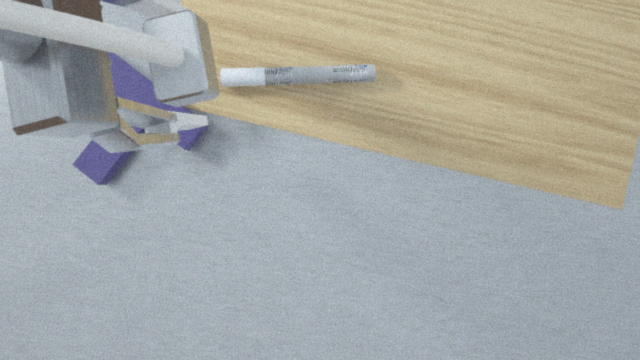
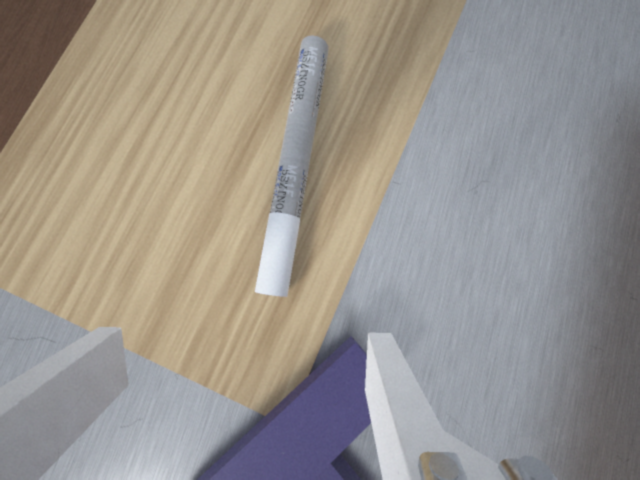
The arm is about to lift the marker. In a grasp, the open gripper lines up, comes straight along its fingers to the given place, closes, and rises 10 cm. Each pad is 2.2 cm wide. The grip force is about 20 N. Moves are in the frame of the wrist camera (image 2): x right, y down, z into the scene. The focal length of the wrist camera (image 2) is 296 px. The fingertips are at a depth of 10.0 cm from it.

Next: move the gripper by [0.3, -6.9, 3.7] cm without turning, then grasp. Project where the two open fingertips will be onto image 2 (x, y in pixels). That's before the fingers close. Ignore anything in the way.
[183, 178] and [359, 181]

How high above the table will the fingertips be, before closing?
2.7 cm

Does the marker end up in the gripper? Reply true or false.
false
